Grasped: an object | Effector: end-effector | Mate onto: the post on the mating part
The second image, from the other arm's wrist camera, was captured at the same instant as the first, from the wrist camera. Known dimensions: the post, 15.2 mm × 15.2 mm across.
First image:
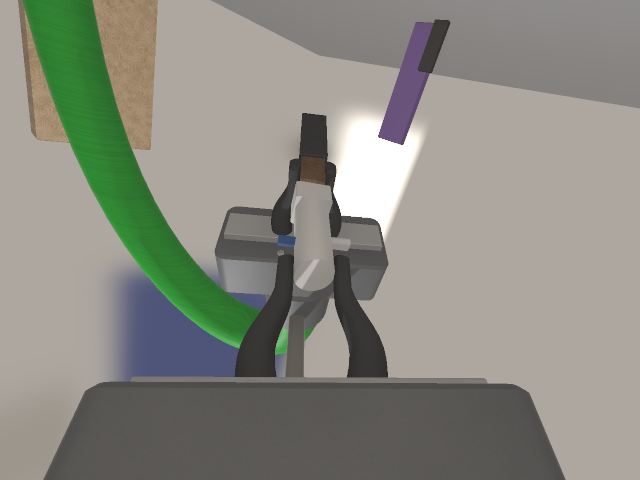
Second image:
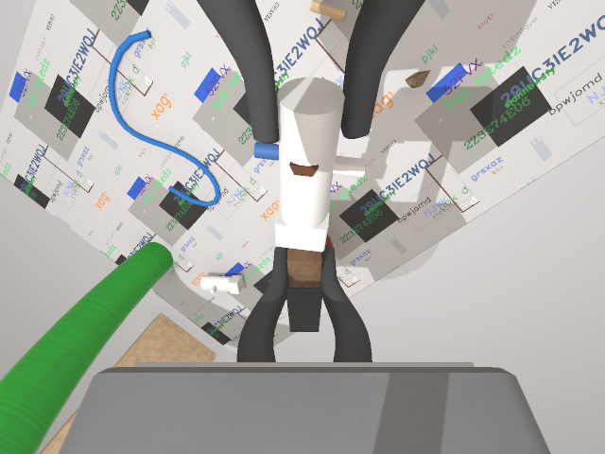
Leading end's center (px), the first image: (310, 196)
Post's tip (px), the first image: (311, 189)
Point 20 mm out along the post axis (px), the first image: (311, 211)
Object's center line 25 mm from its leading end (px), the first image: (311, 225)
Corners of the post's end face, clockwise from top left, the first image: (300, 178), (325, 180), (322, 200), (298, 197)
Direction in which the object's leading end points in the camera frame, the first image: [-0.06, -0.72, 0.69]
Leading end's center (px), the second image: (302, 231)
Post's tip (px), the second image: (304, 247)
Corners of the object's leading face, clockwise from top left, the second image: (283, 212), (327, 217), (324, 252), (275, 246)
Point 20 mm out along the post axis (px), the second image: (304, 217)
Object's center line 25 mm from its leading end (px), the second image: (305, 186)
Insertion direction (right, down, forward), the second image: [0.00, 0.64, 0.77]
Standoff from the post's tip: 9 mm
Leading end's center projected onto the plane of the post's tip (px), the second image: (302, 243)
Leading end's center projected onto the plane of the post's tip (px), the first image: (310, 187)
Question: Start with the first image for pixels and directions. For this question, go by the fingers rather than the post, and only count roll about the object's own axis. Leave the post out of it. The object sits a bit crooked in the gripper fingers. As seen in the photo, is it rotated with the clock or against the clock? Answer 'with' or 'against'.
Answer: with
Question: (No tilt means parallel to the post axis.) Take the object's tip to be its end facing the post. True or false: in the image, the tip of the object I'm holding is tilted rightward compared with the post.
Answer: False
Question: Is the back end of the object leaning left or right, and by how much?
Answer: Right, 3°
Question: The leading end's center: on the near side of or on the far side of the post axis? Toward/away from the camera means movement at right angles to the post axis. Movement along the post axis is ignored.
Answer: Near side
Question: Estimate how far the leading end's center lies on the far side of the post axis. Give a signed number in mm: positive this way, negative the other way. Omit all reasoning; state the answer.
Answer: -2
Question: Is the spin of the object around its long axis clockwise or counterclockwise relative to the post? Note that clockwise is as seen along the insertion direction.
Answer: Clockwise
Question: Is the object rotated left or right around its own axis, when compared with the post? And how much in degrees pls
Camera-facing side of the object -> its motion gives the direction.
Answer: Right, 7 degrees
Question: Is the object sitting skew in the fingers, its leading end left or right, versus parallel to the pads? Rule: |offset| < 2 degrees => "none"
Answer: Left
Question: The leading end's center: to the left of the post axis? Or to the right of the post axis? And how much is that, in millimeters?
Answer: Left, 1 mm
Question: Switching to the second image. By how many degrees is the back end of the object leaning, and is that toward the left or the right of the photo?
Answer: 3°, toward the right.
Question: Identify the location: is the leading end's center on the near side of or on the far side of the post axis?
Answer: Far side
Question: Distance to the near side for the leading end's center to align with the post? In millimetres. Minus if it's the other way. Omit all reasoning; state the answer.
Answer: 2
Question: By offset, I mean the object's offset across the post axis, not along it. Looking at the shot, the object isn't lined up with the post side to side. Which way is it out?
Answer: Left
